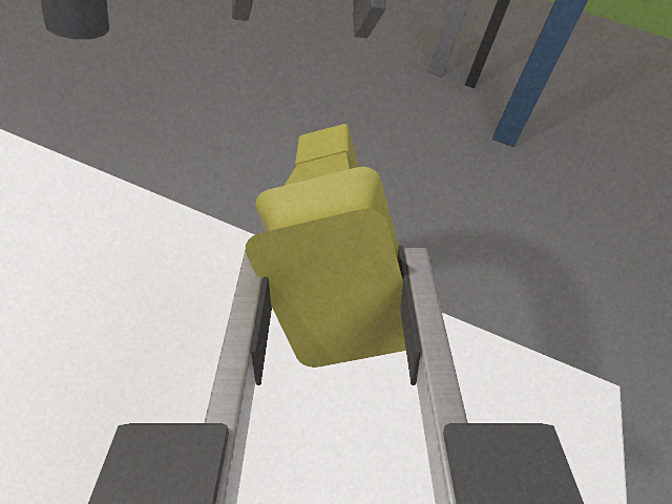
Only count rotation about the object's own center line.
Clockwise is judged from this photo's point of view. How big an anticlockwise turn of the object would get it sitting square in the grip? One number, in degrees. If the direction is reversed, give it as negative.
-16

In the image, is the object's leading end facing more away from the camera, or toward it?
Away
